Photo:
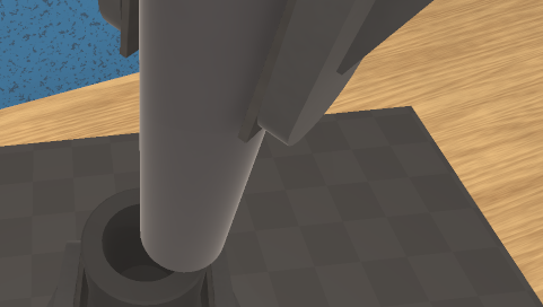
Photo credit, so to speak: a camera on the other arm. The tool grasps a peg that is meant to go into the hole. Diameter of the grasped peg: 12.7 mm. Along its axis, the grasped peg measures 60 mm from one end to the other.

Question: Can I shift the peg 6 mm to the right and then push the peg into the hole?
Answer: No. That move goes the wrong way. Tilt the peg's tail end 4° away from the viewer, pivoting on its leading end. Move the peg 6 mm to the left. Then slide it straight in.
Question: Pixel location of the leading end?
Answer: (182, 231)
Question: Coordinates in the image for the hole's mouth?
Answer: (144, 240)
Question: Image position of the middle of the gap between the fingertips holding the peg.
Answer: (212, 69)
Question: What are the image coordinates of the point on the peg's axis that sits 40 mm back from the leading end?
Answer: (216, 33)
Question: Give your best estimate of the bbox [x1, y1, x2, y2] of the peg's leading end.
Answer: [140, 194, 224, 272]
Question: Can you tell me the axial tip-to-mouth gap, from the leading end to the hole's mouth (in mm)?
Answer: 3 mm
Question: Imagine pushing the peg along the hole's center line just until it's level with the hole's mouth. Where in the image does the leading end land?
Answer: (180, 242)
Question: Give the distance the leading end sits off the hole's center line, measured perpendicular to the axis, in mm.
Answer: 6 mm
